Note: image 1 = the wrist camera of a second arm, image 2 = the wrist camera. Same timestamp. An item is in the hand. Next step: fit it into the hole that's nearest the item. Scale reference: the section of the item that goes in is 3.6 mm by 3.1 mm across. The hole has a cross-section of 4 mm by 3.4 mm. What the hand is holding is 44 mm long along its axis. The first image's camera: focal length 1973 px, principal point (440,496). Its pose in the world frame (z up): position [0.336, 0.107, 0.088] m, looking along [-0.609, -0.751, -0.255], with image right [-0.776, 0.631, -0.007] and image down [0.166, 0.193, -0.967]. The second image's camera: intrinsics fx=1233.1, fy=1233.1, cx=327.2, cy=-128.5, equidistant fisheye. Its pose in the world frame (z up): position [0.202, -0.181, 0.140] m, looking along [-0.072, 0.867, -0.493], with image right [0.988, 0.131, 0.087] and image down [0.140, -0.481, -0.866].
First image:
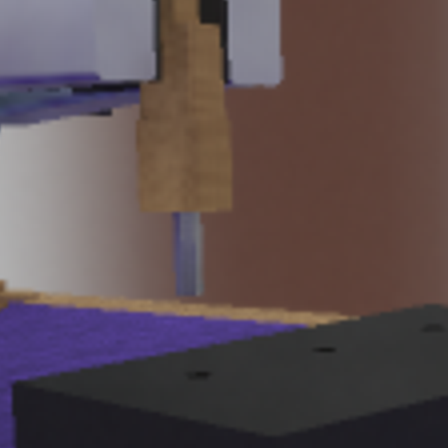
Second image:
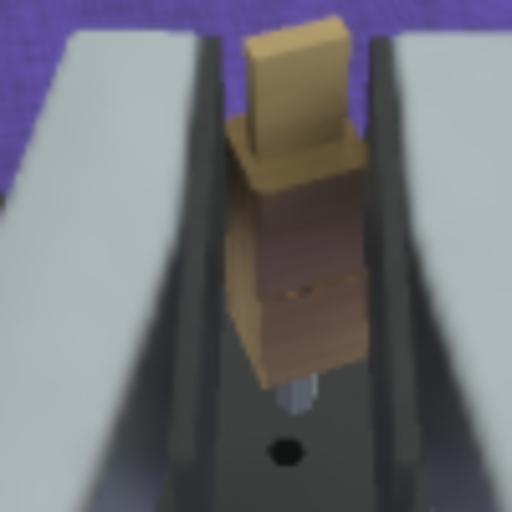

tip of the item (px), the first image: (189,294)
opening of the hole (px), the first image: (199,375)
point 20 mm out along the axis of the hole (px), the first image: (194,224)
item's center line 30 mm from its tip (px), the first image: (181,62)
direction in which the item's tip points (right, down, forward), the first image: [0.02, 0.99, 0.16]
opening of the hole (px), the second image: (286,451)
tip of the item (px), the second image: (295,399)
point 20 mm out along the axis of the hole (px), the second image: (301,325)
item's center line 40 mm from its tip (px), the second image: (297,85)
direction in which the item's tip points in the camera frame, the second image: [-0.02, 0.83, 0.56]
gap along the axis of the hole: 11 mm
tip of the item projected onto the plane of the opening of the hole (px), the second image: (288,461)
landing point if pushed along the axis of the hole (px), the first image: (192,374)
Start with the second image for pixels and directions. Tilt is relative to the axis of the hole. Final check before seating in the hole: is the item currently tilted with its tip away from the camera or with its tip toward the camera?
It is tilted with its tip 5° away from the camera.
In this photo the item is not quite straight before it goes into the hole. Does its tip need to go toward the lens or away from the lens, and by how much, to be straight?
Toward the lens, 5°
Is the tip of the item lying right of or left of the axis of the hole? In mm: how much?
0 mm
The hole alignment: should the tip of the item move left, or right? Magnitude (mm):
0 mm
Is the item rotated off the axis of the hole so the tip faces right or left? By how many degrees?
right, 3°
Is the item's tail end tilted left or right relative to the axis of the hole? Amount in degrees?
left, 3°
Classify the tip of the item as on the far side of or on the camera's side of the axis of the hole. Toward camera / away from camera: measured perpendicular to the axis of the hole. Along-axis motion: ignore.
camera's side
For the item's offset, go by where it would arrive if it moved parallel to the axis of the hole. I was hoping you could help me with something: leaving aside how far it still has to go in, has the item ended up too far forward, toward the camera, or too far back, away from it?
forward
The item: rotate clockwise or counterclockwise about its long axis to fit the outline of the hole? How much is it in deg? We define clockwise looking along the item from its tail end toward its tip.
Can't tell exactly from this view: probably between 26° clockwise and 14° counterclockwise. I'd look again from closer, or from another side.
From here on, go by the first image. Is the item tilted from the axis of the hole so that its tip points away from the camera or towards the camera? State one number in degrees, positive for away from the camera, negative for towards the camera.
-6
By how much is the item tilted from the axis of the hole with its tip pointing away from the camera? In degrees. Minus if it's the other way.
-6
